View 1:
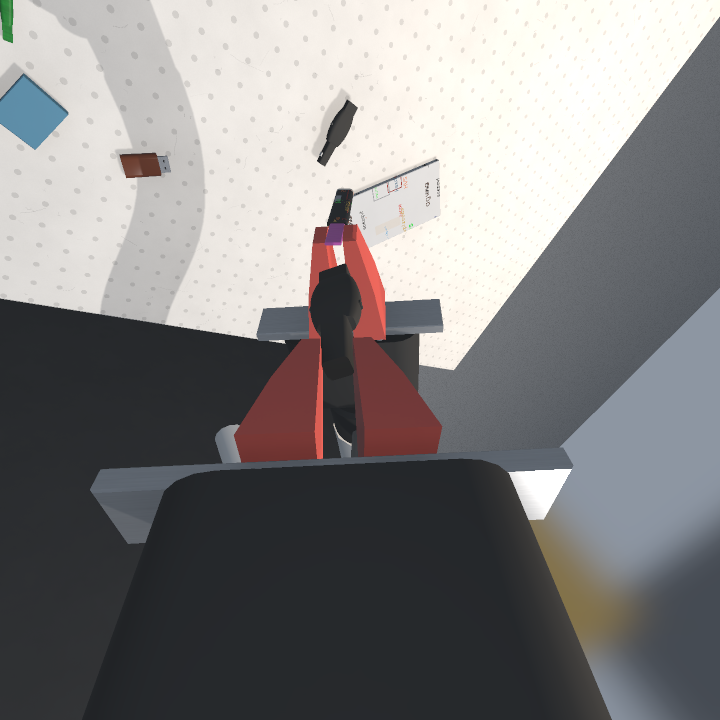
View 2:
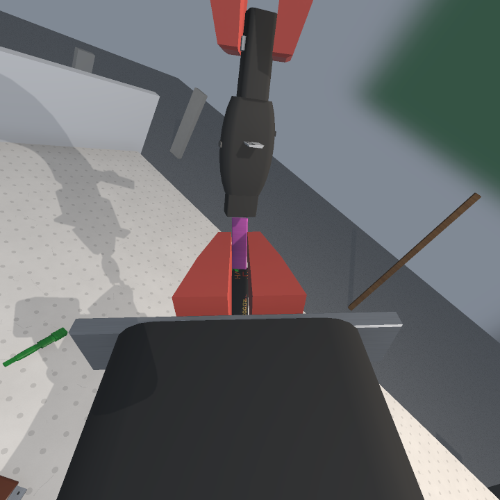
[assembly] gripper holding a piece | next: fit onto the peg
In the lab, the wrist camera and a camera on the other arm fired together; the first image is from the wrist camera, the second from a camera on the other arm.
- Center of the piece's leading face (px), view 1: (334, 273)
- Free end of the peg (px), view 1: (333, 244)
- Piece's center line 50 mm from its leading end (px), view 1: (337, 339)
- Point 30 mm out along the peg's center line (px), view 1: (326, 271)
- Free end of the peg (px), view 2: (239, 218)
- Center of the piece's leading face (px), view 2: (239, 214)
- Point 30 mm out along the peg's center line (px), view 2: (240, 149)
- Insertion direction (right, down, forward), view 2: [-0.04, 0.90, 0.43]
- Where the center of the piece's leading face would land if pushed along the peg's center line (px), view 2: (239, 226)
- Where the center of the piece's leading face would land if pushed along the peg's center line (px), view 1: (335, 268)
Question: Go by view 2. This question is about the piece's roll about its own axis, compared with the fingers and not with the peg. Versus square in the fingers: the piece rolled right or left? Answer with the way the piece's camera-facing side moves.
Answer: Right
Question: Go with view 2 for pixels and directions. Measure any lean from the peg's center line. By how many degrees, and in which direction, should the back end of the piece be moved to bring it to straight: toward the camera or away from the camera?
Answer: 3°, away from the camera
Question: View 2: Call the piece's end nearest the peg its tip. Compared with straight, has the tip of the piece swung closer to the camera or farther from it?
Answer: farther
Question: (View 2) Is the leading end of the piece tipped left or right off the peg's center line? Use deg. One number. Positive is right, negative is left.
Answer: -5
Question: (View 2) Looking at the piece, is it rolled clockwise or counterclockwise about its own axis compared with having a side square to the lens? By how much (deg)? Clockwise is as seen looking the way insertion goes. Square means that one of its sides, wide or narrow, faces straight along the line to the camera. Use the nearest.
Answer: Counterclockwise, 16°
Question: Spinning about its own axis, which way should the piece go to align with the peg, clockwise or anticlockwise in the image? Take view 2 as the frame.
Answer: It should go clockwise.
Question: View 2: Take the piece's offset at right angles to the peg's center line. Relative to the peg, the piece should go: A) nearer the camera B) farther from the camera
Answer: B
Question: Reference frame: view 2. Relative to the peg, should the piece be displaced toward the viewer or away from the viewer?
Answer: Away from the viewer
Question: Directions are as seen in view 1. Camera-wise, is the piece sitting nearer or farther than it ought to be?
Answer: farther
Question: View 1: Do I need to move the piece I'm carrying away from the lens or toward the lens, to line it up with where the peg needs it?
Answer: I need to move it toward the lens.
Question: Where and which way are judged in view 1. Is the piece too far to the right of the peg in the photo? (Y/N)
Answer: Y
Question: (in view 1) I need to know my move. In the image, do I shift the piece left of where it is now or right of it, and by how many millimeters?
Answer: Left of it, 3.5 mm
